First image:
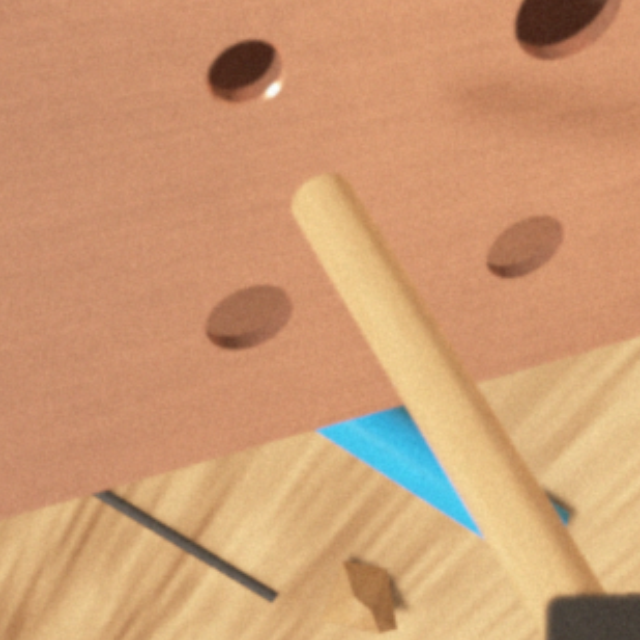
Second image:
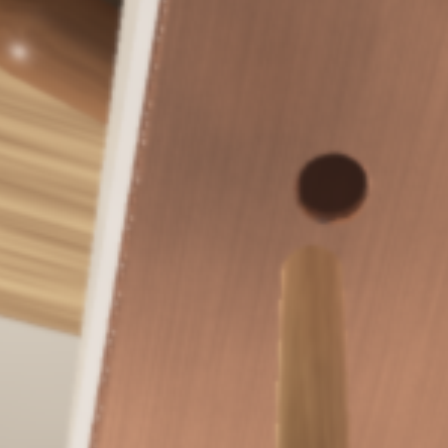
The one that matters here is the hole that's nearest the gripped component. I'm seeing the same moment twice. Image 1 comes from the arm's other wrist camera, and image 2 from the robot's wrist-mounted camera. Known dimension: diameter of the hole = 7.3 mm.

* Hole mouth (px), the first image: (247, 74)
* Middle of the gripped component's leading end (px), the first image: (323, 199)
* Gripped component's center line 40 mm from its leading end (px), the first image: (528, 538)
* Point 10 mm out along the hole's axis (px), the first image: (286, 146)
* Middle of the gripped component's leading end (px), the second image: (312, 274)
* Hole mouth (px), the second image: (333, 188)
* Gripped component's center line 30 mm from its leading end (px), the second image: (312, 430)
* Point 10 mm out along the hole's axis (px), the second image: (341, 227)
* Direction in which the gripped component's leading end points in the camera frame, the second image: [0.00, -0.52, 0.86]
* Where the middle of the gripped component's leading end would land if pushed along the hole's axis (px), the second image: (298, 190)
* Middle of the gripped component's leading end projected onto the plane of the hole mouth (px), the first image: (238, 45)

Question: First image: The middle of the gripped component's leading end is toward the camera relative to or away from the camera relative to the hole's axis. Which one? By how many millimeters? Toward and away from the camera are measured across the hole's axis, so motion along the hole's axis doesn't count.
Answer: Toward, 3.5 mm

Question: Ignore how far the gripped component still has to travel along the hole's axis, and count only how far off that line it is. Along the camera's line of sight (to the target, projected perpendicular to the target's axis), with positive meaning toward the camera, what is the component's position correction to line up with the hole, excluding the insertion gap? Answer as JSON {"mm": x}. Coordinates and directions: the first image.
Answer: {"mm": -3.5}

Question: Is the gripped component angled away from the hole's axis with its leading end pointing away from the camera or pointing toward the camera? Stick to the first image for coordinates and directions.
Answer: Away

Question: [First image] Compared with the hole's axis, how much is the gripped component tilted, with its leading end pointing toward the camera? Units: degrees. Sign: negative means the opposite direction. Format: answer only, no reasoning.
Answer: -4
